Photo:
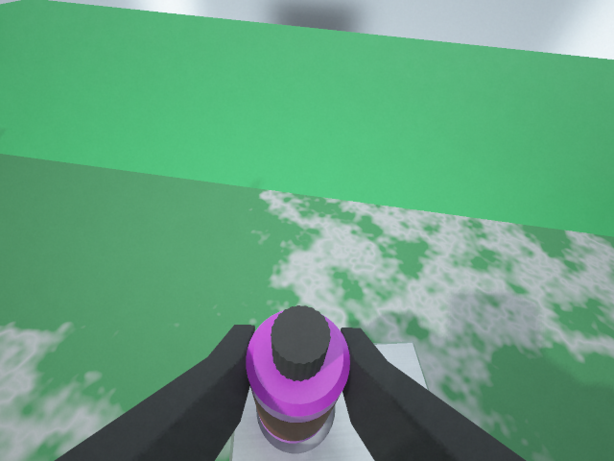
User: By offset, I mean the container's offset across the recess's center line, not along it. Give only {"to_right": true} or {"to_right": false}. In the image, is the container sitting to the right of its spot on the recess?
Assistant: {"to_right": false}

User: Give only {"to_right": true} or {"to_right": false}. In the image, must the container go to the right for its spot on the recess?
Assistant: {"to_right": true}
